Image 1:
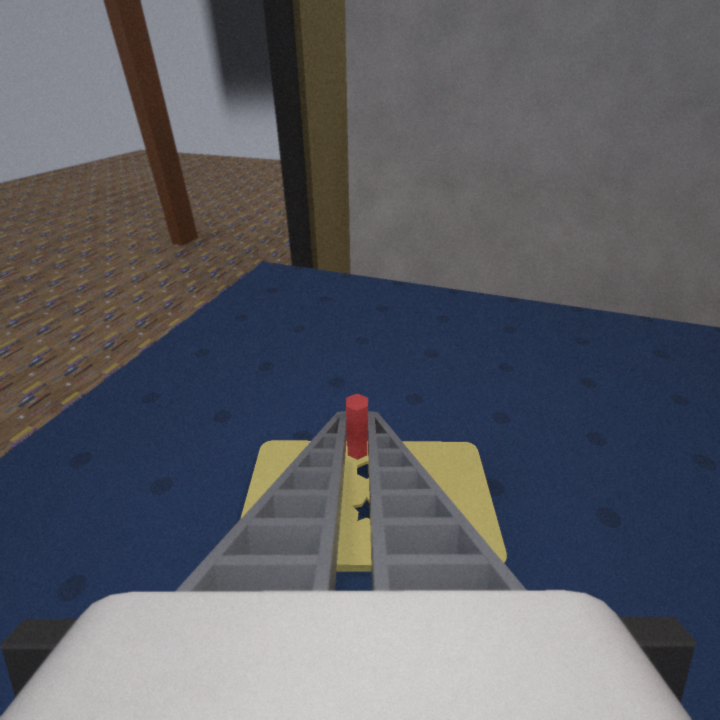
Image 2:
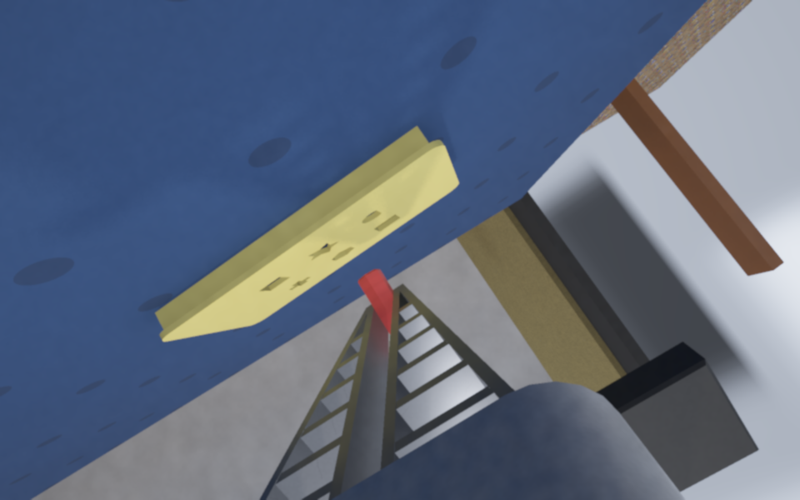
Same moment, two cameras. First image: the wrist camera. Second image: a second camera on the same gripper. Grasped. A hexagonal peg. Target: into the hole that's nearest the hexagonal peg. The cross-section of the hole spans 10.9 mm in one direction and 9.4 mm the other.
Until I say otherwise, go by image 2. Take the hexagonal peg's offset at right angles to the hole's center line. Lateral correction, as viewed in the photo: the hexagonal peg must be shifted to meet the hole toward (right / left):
Left
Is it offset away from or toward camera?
Toward
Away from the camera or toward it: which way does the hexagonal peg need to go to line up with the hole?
away
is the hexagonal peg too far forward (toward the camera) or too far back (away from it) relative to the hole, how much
too far forward, 1.0 mm
